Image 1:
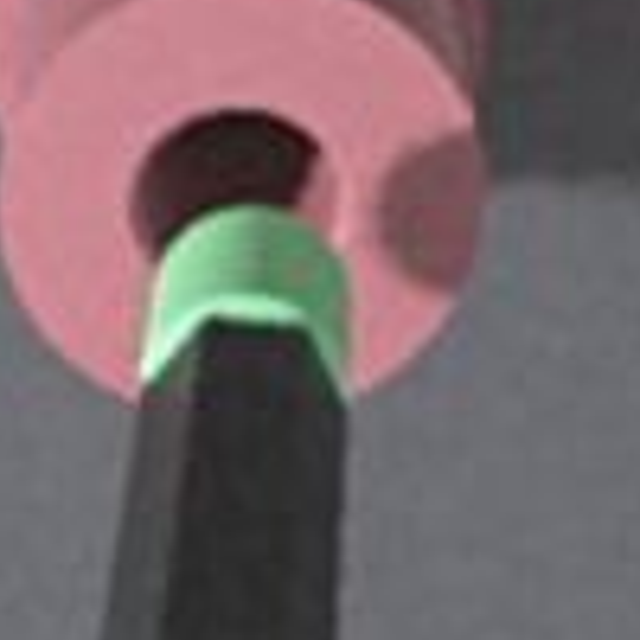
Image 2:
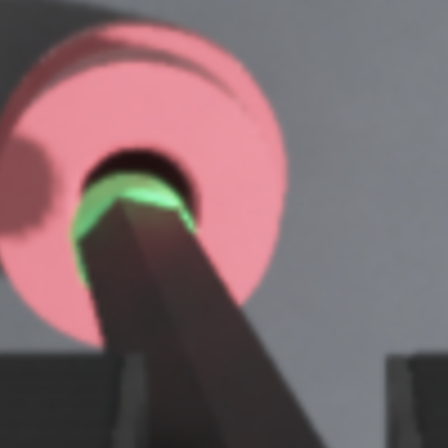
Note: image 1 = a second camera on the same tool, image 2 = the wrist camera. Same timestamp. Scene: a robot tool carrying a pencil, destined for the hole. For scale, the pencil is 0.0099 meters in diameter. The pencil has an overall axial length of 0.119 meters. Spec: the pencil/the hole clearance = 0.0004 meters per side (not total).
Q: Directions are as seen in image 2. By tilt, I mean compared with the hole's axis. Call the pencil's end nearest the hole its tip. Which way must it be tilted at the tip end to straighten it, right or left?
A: right

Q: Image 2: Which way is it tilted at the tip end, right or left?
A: left
